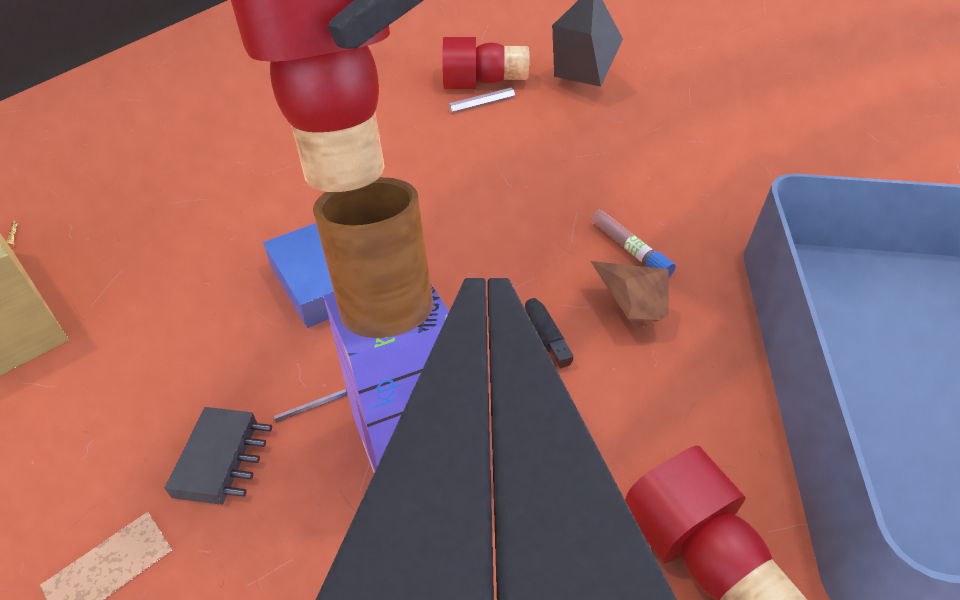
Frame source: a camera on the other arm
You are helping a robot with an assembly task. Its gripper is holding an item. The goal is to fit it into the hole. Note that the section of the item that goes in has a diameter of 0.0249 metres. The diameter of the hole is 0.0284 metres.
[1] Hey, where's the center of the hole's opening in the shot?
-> (365, 201)
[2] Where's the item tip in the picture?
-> (345, 174)
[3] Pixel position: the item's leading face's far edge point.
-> (342, 158)
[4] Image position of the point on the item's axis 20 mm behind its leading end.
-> (332, 112)
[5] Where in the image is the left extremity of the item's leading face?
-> (307, 180)
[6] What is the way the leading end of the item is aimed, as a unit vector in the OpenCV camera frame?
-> [0.07, 0.80, 0.60]
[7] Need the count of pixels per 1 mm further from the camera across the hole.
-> 1.4
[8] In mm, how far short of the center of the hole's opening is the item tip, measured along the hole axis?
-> 9.6 mm
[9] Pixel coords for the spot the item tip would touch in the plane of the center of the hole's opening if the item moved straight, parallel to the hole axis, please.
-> (351, 201)
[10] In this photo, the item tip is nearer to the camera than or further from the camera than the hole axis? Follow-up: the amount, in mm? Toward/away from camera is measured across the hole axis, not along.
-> 1.7 mm further
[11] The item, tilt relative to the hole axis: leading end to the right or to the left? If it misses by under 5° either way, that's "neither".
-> neither
